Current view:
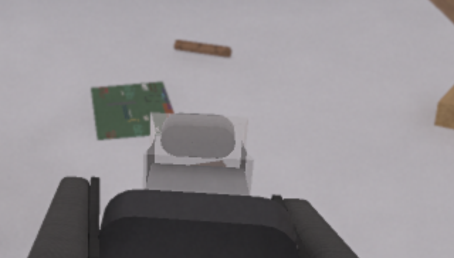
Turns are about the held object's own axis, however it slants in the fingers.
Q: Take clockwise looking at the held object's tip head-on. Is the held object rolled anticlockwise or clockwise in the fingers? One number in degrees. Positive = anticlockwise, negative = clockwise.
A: -6.4
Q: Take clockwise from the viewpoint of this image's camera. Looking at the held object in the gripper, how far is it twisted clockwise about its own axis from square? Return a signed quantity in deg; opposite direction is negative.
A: -6.4
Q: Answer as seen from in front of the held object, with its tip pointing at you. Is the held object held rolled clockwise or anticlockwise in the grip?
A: Clockwise
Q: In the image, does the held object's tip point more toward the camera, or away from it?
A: Away
